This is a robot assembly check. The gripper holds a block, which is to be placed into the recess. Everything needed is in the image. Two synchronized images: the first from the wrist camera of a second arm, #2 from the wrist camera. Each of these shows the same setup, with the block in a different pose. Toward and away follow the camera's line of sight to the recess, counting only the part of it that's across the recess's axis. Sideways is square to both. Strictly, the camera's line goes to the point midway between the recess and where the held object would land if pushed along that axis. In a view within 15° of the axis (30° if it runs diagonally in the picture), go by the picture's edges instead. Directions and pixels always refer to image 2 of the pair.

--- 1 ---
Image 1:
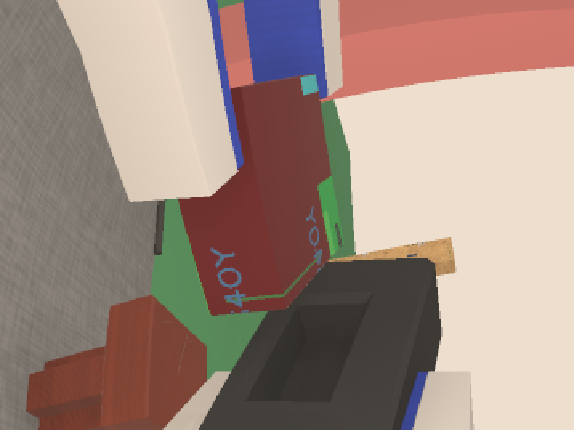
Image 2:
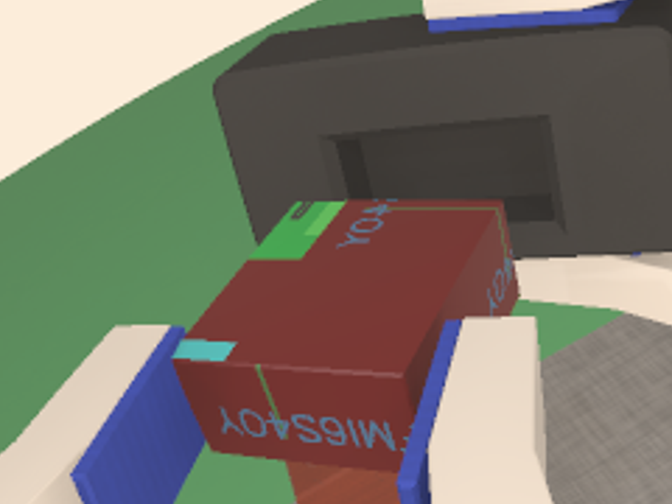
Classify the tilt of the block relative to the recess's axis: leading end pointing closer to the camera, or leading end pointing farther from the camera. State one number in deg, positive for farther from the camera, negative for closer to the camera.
-7
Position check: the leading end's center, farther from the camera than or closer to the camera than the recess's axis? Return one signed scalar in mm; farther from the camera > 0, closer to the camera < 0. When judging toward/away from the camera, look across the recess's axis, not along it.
4.0
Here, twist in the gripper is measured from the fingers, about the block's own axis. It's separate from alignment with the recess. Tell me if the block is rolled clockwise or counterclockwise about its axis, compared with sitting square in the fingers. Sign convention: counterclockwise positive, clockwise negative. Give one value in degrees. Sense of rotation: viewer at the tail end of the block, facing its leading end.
4
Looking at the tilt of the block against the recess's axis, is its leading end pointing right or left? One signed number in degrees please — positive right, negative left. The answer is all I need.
4

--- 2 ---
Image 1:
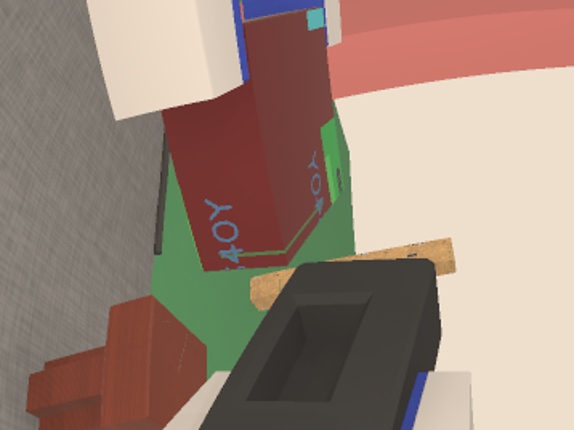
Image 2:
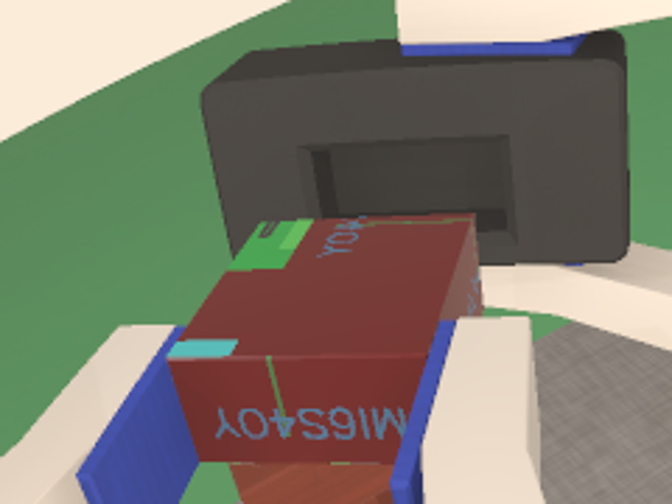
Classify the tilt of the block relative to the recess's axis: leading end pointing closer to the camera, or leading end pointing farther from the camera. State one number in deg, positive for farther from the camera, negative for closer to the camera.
0
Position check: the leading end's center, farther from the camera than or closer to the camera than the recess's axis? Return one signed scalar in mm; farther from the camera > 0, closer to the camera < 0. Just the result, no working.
0.0
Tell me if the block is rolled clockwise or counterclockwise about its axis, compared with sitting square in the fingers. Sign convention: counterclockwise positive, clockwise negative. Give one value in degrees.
0
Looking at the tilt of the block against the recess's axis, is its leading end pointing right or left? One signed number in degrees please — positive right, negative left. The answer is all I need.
0

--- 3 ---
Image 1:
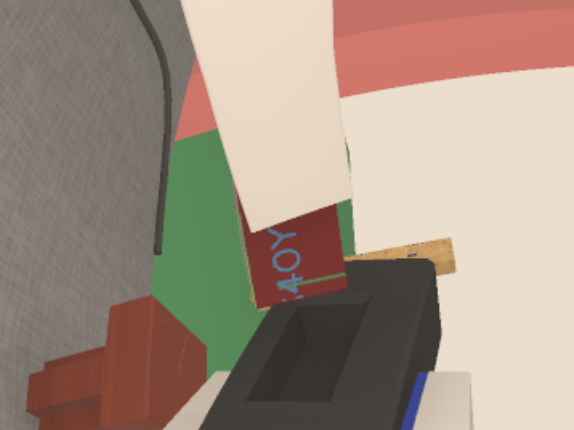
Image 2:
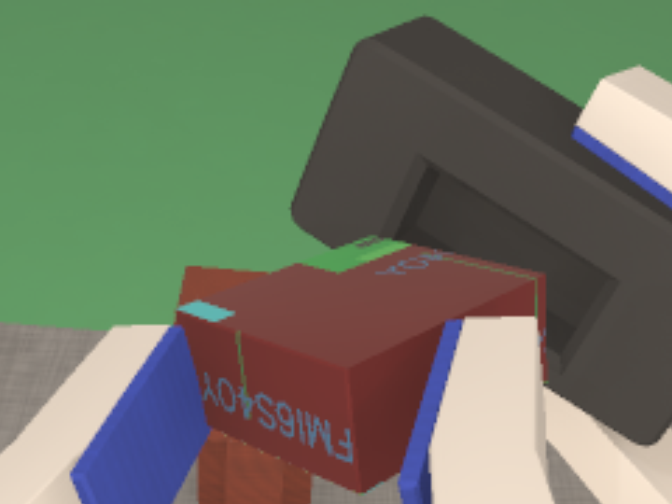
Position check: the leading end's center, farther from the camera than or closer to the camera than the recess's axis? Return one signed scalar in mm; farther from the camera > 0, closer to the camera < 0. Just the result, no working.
0.2
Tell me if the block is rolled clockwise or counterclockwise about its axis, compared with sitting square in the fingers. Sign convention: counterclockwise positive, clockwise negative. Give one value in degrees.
-3
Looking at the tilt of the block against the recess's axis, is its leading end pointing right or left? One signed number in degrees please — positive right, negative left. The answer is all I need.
15

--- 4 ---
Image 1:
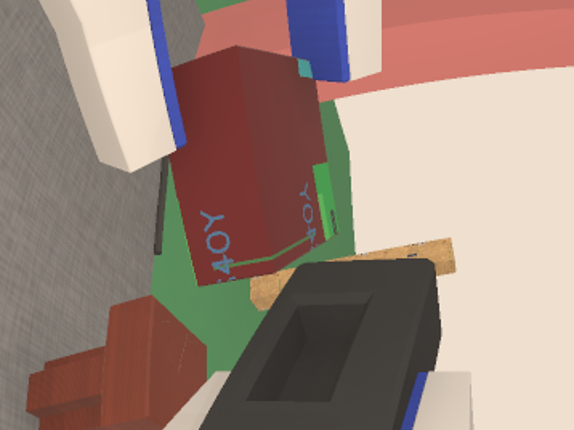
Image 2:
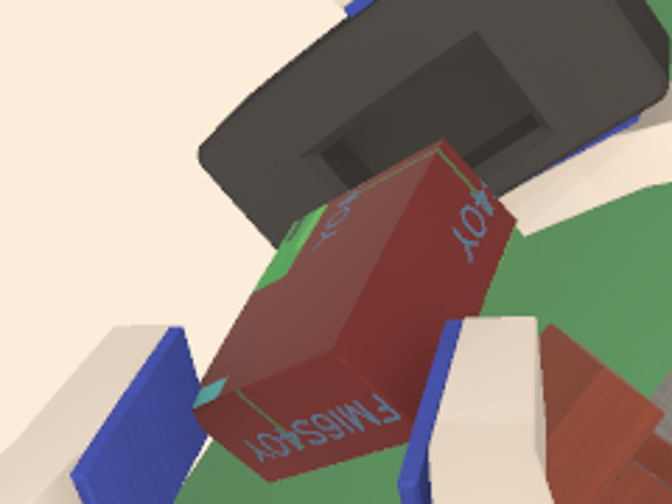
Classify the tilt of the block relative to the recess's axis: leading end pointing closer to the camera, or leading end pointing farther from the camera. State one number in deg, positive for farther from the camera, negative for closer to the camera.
-15
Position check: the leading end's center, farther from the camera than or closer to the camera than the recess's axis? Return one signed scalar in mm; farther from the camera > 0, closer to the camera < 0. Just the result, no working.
2.5
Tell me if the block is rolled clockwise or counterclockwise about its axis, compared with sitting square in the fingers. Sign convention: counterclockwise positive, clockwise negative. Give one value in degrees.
34
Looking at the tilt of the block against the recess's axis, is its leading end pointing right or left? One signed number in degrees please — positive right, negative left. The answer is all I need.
1

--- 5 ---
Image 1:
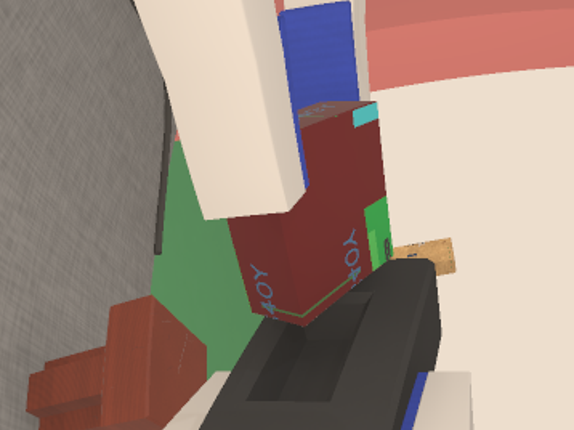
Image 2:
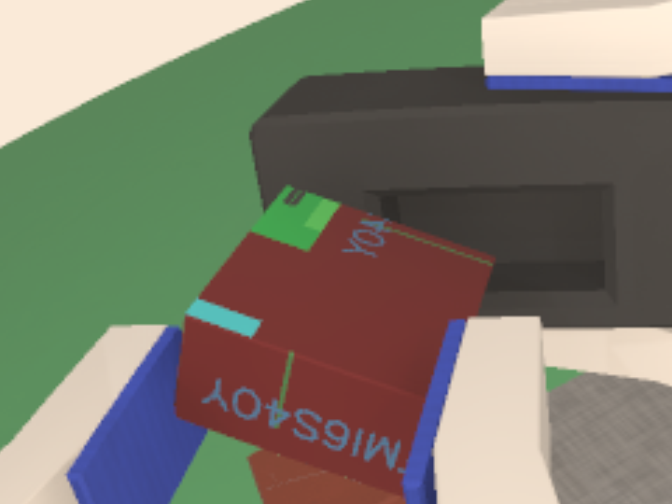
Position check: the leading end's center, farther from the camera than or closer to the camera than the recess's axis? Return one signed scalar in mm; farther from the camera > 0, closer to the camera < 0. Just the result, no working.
8.0
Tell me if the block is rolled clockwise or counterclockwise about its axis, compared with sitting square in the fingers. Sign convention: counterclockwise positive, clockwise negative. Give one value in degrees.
-22
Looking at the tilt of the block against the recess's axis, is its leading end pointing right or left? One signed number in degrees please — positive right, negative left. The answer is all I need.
1

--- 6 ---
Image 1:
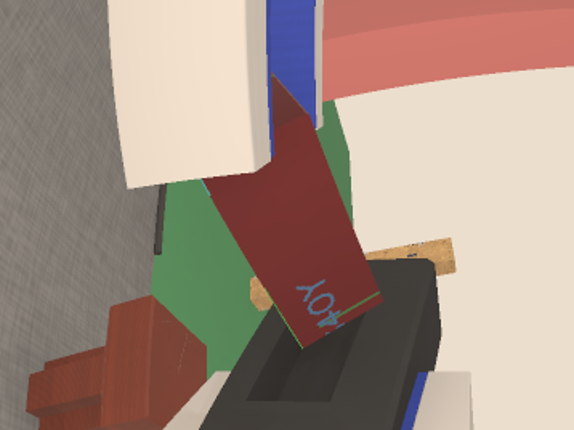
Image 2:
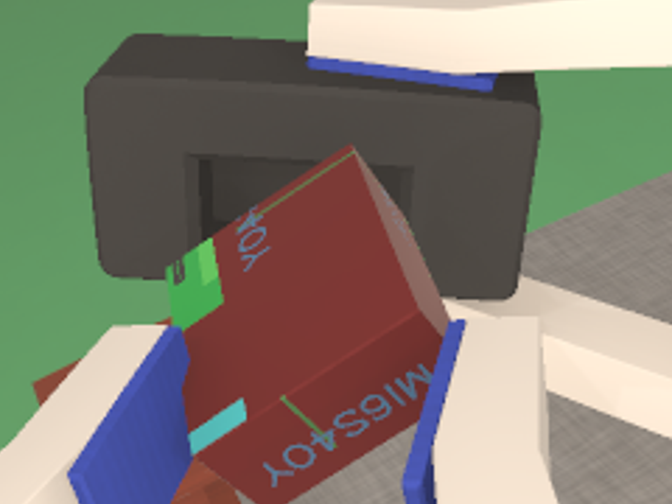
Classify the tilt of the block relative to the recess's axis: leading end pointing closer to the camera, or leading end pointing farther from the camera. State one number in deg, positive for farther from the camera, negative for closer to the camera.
-1
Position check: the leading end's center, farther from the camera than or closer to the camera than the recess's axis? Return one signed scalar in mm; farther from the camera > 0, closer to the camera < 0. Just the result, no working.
-4.9
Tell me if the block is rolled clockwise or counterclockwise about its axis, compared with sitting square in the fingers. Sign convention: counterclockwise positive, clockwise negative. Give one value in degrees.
19
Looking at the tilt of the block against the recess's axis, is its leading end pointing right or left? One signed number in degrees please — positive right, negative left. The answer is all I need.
-18
